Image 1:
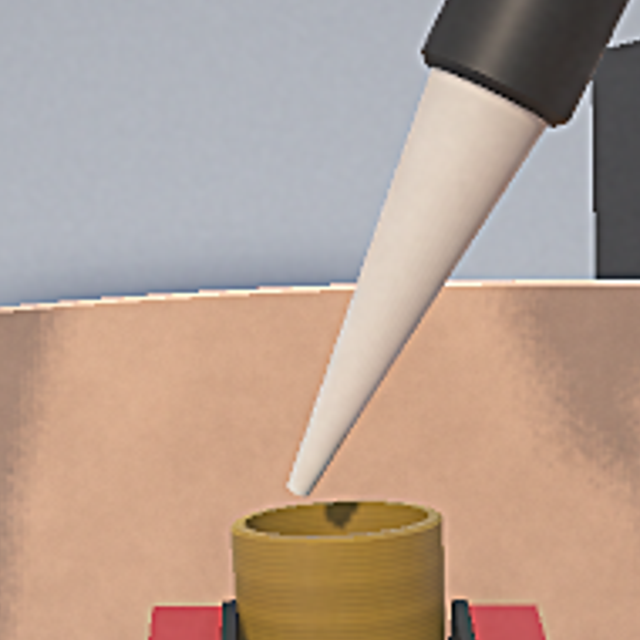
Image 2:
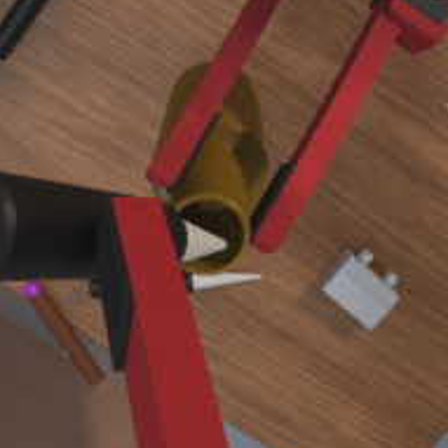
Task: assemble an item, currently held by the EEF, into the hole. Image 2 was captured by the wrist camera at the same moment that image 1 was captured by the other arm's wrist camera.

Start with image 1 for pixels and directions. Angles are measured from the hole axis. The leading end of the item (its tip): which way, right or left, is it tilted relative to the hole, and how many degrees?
Left, 27.8°

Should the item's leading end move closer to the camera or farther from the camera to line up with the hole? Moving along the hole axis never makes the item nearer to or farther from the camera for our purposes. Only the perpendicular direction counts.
Farther

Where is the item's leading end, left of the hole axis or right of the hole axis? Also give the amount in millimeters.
3.7 mm left

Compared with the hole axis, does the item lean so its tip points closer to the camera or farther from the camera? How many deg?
9.7° farther

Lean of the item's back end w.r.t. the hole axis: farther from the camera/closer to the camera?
Closer
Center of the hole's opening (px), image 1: (336, 517)
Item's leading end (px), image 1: (298, 490)
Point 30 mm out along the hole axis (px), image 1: (319, 219)
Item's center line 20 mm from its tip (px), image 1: (385, 311)
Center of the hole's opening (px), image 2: (206, 236)
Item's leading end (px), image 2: (221, 244)
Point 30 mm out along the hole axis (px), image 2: (202, 289)
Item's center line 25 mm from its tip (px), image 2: (185, 241)
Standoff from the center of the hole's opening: 3.2 mm
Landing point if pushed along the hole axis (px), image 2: (221, 239)
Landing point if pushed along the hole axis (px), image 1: (299, 522)
